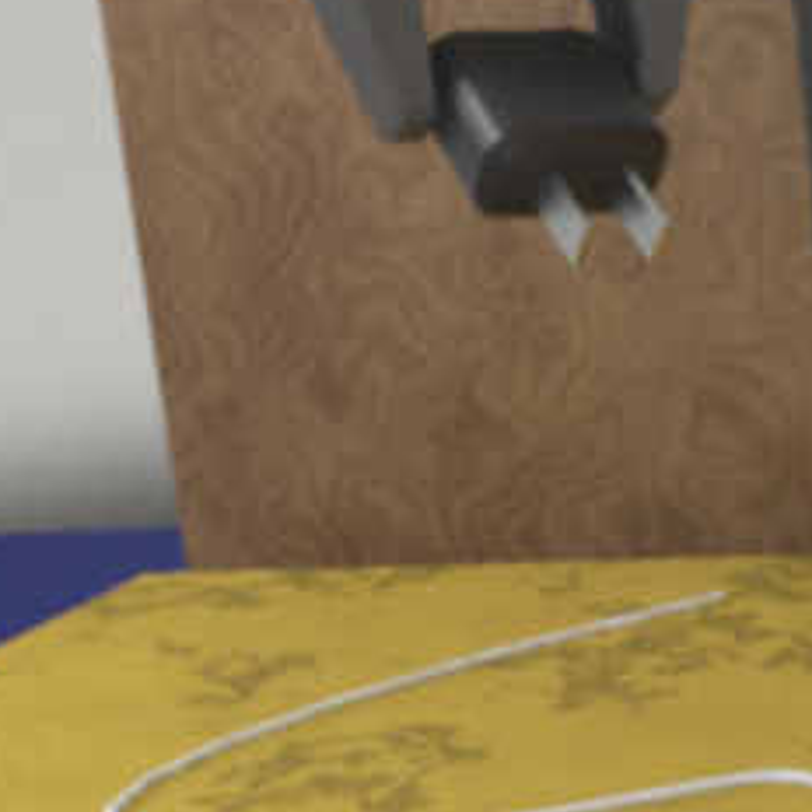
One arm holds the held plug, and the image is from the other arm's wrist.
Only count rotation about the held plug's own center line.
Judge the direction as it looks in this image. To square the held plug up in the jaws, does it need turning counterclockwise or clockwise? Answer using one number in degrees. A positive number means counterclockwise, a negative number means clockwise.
6
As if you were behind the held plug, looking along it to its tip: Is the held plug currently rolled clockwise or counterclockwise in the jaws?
counterclockwise
